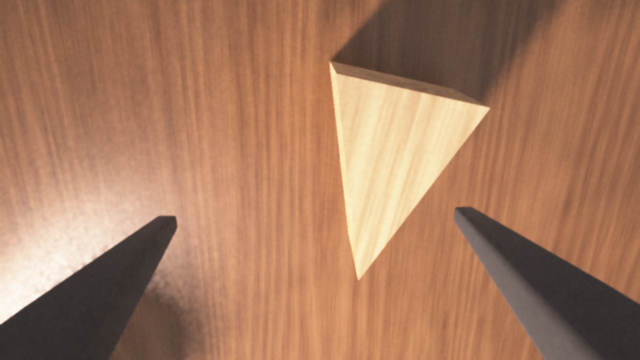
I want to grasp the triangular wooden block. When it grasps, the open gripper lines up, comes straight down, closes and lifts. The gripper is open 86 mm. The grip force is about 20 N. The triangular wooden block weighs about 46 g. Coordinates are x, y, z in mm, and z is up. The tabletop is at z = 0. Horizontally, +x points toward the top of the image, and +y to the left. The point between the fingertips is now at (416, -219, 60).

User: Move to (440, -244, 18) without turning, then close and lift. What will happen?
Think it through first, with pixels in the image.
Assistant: Open fingertips: (265, 117) and (488, 111)
Their height above the table: 18 mm
Way in: clear.
The fingers overlap it by 20 mm from their tips.
Width at the pads: 44 mm
Once gripped, the pads press on it about 20° from head-on.
Weight: about 46 g
Center of mass: (384, 145), 13 mm horizontally from the middle of where it's gripped
The pads can hold that.
Answer: It's held firmly, and lifts cleanly.

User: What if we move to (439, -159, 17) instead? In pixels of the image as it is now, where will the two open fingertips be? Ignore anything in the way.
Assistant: (39, 118) and (268, 113)

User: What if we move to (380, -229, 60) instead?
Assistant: (218, 318) and (470, 309)

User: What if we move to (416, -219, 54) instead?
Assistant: (182, 216) and (447, 208)

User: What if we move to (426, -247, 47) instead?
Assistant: (270, 177) and (527, 170)
